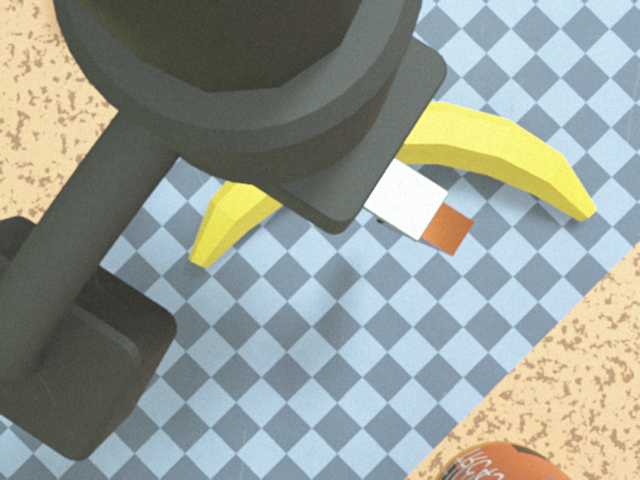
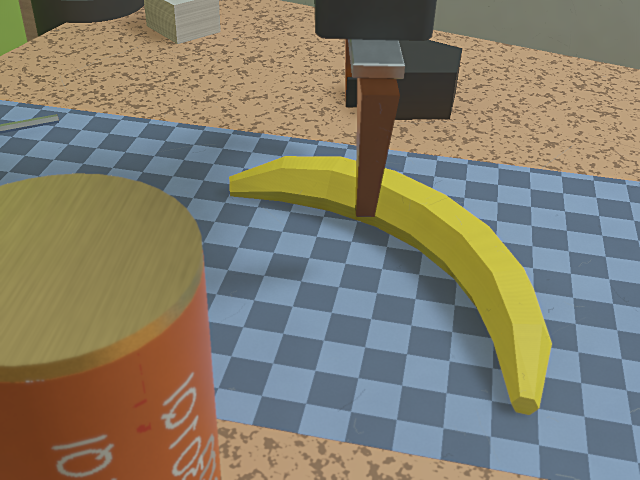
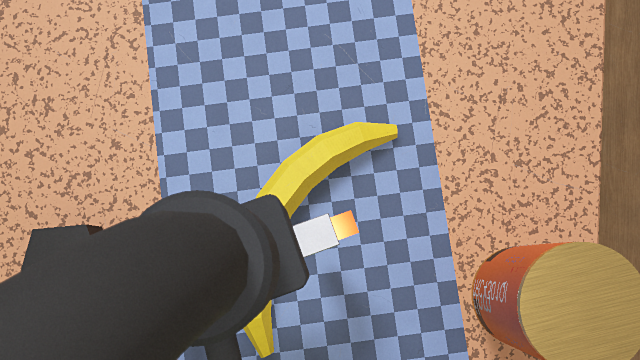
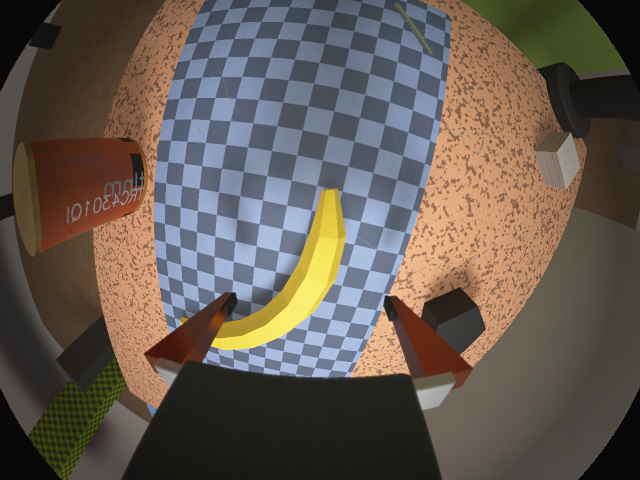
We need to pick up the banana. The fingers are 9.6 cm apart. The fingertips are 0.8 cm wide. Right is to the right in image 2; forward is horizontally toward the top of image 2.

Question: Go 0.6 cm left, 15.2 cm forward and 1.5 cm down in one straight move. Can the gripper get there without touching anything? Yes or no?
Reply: Yes
